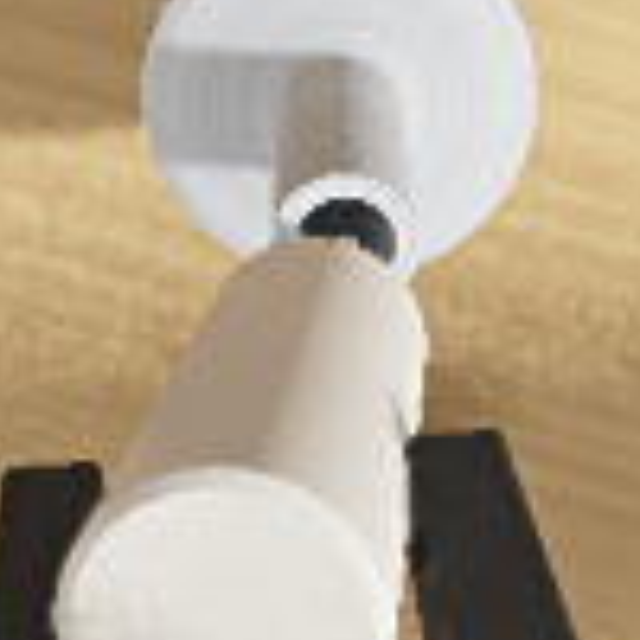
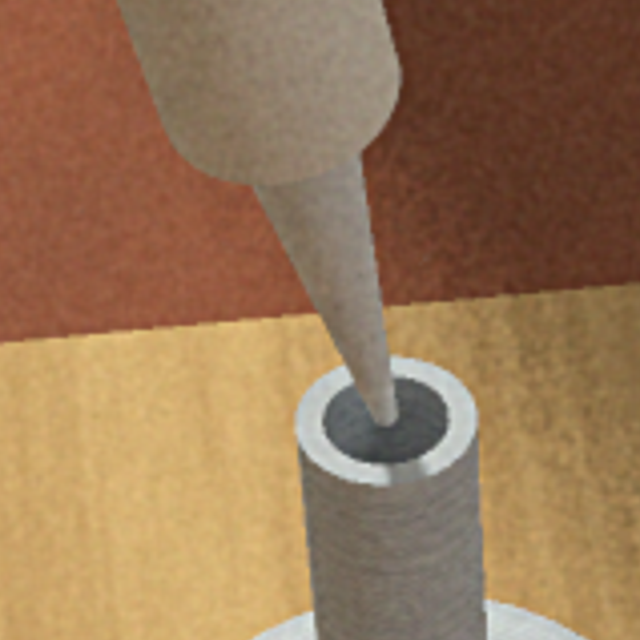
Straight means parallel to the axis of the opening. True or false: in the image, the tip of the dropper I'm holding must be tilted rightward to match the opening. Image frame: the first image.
False

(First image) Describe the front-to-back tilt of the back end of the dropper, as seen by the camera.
Leaning toward the camera
